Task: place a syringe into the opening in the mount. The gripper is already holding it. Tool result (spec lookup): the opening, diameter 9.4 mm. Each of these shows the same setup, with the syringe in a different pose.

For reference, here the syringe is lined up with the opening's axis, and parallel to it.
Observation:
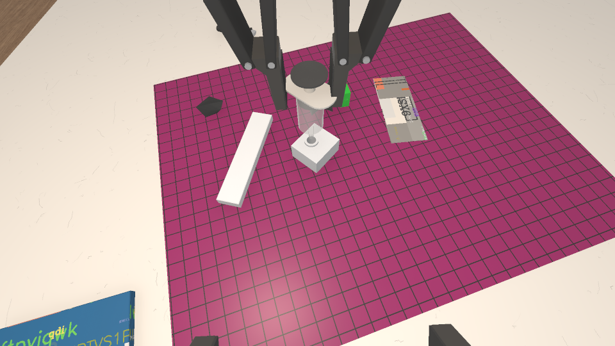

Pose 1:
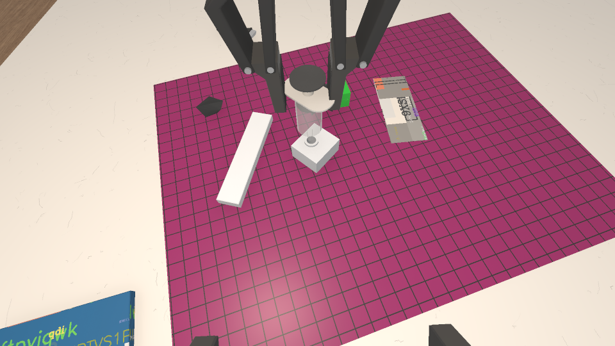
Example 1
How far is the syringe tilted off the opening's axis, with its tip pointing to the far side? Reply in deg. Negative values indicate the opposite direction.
0

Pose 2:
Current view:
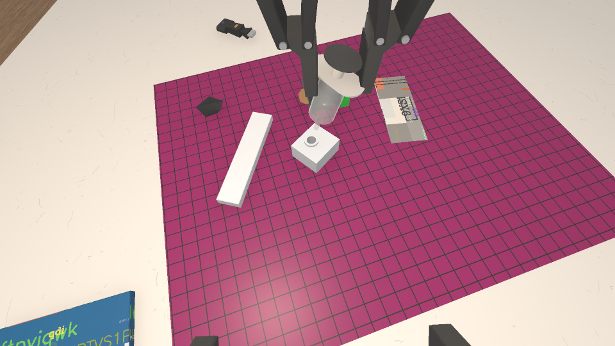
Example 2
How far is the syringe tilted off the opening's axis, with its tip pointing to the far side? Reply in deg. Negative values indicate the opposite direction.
-1

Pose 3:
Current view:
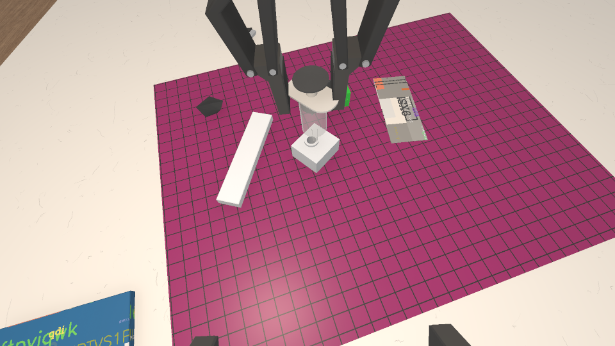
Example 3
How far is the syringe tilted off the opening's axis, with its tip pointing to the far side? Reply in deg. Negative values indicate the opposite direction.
0

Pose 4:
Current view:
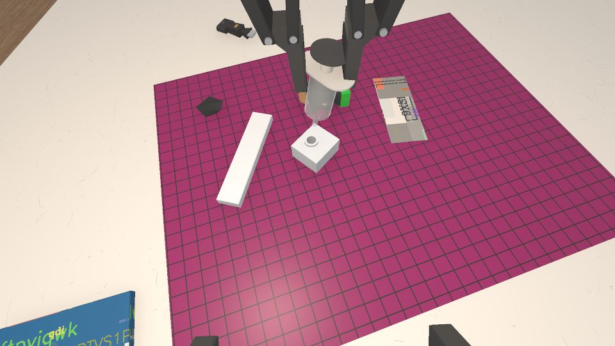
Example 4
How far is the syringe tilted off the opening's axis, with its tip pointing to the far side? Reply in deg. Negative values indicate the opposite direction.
-1

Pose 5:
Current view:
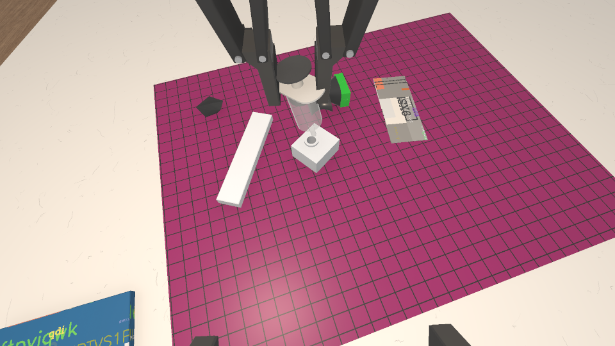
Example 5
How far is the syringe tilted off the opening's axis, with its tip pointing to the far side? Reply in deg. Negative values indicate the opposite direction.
-1
